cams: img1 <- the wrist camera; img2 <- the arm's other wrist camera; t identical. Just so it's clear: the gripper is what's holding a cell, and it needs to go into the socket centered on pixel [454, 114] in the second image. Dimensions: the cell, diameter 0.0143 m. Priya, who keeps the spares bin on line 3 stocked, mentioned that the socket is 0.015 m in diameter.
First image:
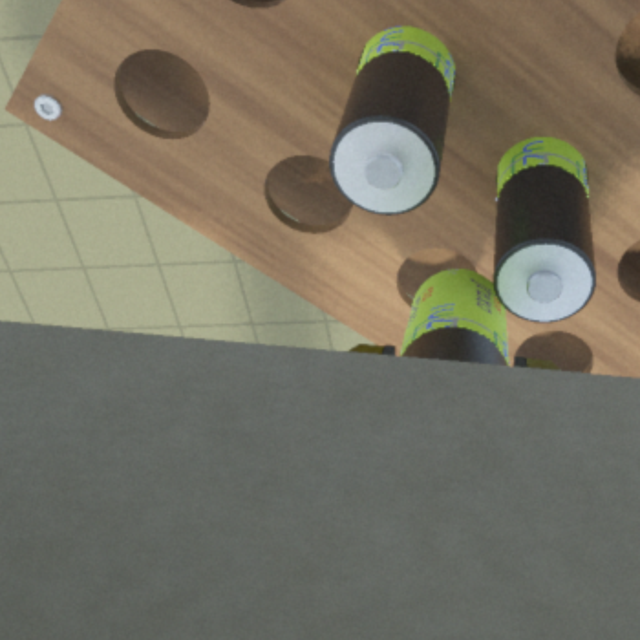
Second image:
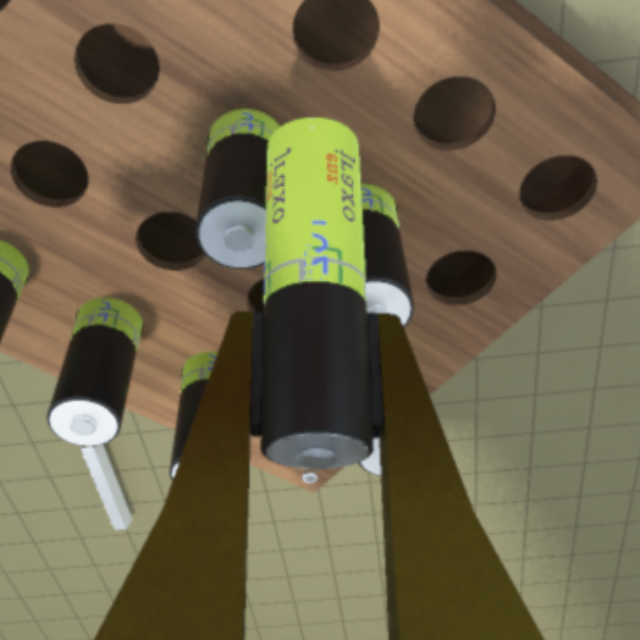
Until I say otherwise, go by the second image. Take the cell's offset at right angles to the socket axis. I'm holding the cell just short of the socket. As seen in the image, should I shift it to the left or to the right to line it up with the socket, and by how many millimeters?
To the right, 24.2 mm
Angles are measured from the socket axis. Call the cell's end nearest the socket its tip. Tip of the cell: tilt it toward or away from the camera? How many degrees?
Away, 20°
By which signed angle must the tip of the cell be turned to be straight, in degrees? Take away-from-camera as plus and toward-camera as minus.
+20°
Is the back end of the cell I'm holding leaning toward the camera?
No.
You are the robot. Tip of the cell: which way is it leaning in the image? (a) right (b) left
a
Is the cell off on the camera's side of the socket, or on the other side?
the camera's side
